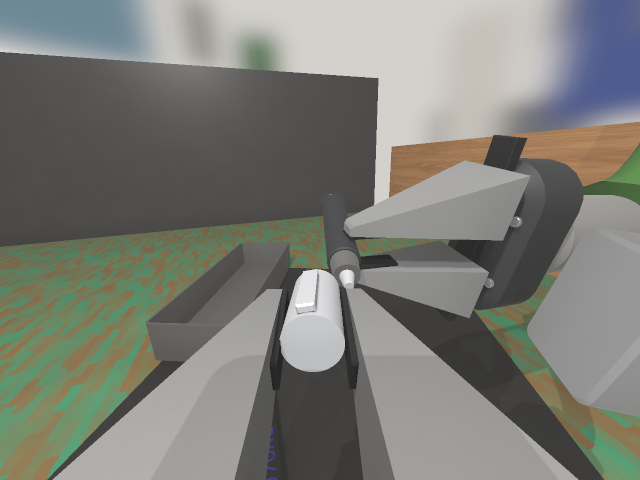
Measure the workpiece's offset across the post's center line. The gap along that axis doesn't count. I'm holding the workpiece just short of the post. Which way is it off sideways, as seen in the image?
Left.
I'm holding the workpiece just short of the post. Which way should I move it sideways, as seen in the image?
Right.
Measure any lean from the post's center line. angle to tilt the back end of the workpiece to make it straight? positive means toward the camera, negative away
-13°
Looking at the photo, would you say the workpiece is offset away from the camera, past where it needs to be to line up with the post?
No
